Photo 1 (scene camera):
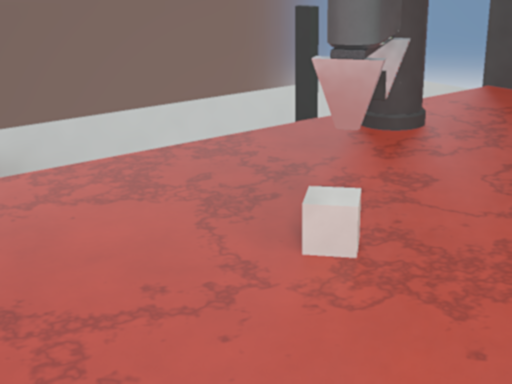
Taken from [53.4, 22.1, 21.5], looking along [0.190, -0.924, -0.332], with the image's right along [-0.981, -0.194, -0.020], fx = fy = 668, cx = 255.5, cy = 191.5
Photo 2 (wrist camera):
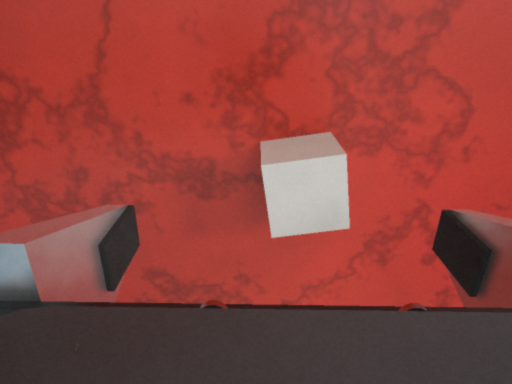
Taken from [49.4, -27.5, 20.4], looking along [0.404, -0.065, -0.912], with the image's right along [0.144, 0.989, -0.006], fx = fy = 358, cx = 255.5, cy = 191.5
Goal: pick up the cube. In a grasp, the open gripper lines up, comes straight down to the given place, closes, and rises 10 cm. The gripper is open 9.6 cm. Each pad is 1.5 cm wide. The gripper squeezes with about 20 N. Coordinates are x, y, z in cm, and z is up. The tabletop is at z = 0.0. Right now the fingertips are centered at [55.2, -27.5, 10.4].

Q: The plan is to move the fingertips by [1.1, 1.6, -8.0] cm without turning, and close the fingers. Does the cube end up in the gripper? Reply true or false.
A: true
